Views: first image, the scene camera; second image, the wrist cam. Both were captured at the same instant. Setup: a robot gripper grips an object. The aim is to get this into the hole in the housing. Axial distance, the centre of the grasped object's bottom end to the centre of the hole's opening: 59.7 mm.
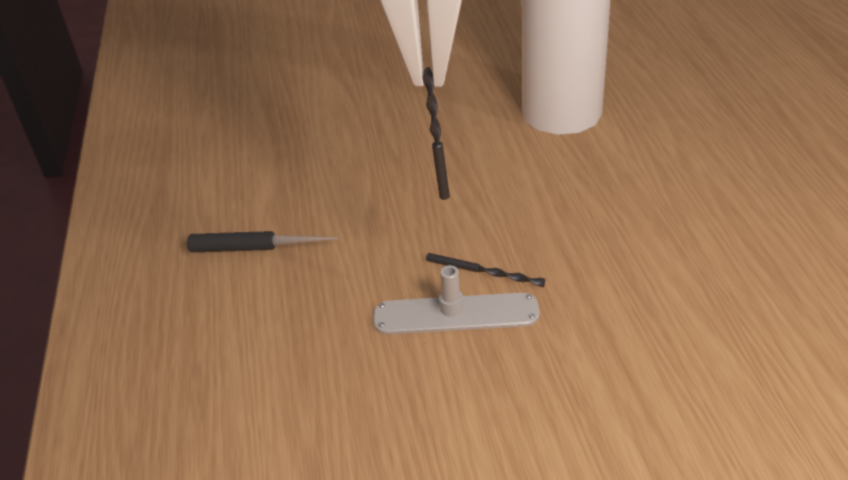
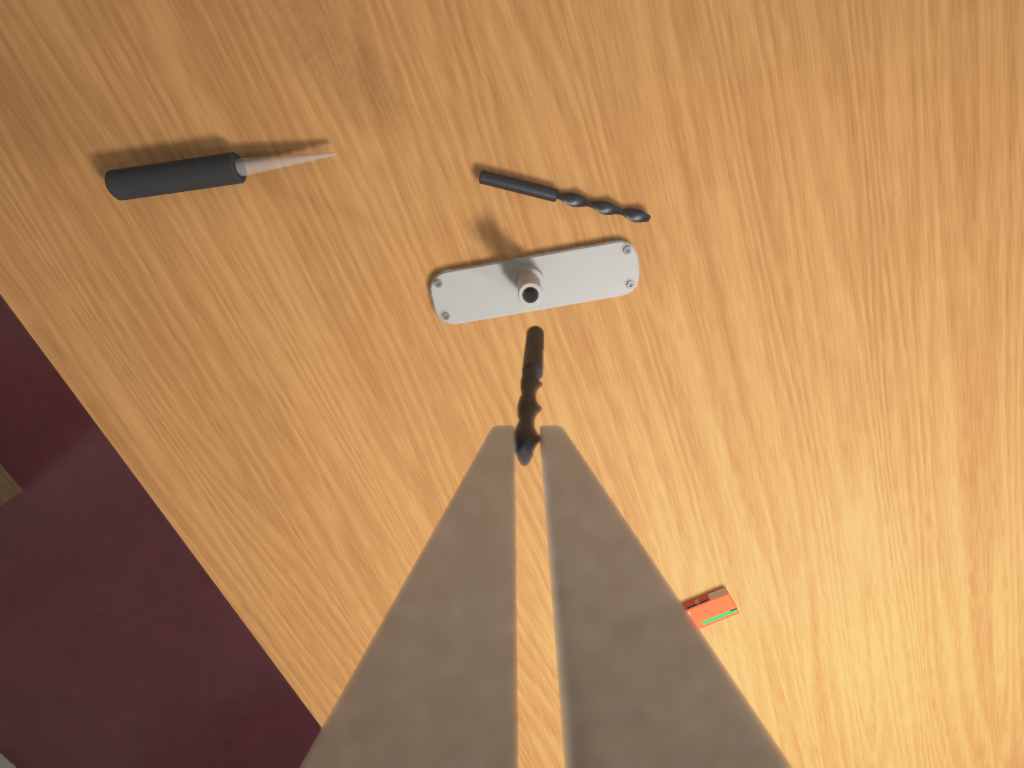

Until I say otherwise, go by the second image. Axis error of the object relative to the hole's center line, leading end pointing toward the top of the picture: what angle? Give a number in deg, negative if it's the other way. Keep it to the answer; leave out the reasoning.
0
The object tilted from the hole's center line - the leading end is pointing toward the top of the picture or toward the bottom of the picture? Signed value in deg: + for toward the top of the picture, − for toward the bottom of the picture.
0
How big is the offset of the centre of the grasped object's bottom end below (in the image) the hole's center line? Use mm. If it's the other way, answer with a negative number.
-0.4
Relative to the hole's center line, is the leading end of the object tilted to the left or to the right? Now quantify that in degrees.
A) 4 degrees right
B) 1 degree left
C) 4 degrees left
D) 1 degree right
A
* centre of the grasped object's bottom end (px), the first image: (444, 197)
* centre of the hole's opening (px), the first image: (449, 271)
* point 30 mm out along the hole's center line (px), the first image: (447, 235)
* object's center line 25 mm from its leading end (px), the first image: (439, 163)
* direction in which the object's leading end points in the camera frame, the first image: [0.13, 0.76, 0.64]
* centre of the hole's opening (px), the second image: (530, 295)
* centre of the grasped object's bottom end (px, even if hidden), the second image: (535, 333)
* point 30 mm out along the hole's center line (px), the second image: (532, 312)
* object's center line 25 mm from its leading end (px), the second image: (533, 357)
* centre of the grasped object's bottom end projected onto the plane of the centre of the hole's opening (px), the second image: (530, 294)
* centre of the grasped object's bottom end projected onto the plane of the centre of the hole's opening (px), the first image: (449, 270)
